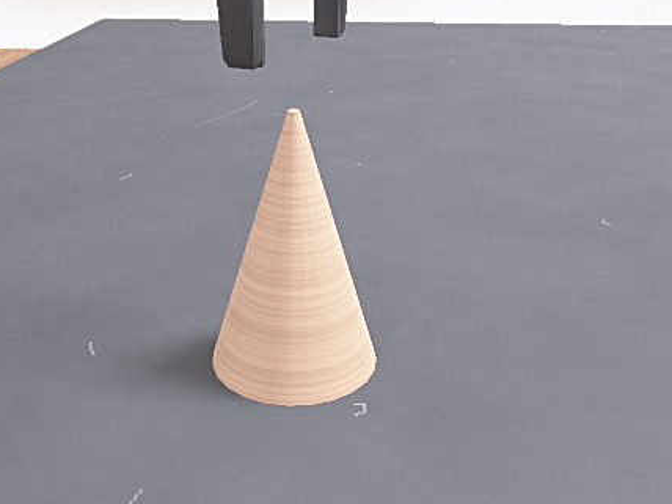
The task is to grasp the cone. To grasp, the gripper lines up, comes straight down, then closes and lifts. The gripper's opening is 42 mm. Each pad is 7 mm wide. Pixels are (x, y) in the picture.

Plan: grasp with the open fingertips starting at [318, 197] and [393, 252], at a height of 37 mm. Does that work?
No
